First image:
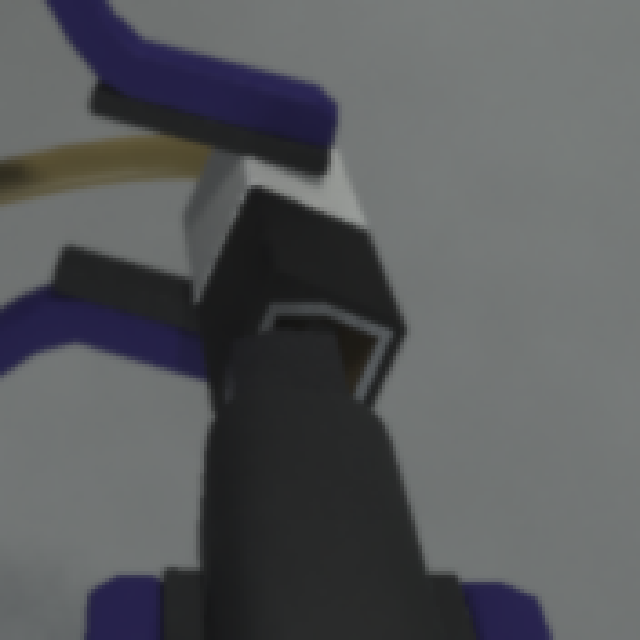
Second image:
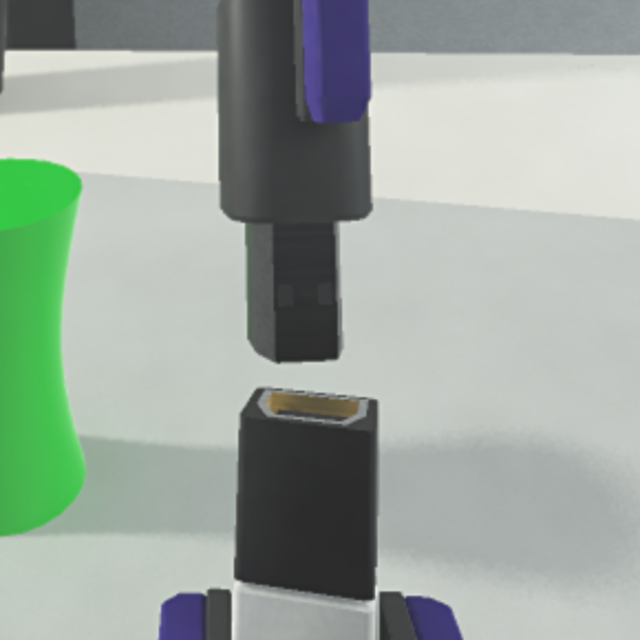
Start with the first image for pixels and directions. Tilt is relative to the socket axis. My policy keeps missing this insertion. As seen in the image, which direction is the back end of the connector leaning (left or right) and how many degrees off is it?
Left, 2.3 degrees

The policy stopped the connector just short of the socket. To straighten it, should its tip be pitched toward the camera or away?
Its tip should be pitched toward the camera.

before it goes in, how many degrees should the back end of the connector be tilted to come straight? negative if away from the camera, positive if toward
-4.9°

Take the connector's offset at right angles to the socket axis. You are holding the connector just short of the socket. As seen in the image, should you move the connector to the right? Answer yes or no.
Yes

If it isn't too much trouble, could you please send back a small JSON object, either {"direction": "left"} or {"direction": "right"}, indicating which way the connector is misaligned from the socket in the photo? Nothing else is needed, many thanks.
{"direction": "left"}

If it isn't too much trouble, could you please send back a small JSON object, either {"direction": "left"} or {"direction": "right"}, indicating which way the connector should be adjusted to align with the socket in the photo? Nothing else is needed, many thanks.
{"direction": "right"}

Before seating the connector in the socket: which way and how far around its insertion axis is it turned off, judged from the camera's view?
counterclockwise 19.2°

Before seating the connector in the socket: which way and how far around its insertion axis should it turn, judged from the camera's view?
clockwise 19.2°

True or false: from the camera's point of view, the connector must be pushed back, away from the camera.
True
